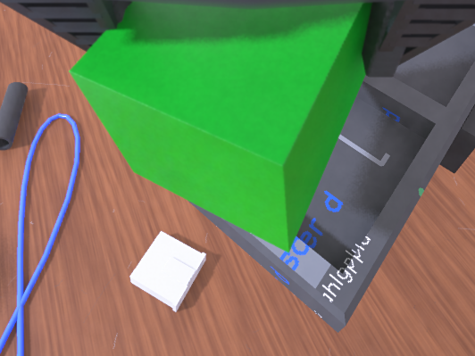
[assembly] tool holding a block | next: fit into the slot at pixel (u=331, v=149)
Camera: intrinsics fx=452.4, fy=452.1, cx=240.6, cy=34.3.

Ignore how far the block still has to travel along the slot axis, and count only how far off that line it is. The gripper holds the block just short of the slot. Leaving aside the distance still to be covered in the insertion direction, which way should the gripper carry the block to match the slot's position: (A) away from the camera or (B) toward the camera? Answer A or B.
A
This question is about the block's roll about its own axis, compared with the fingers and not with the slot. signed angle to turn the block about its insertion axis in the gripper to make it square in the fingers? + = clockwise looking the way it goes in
-27°
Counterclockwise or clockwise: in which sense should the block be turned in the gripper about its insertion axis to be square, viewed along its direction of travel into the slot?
Counterclockwise
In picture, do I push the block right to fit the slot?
Yes
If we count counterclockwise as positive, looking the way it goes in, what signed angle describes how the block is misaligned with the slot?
12°
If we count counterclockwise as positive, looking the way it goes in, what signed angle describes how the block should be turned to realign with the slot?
-12°
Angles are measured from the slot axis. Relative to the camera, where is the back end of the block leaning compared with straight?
Away from the camera
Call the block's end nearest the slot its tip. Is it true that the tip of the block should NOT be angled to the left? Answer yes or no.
no
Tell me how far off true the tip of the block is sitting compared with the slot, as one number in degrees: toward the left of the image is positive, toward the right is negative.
-4°
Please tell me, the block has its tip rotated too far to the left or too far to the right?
Too far to the right.
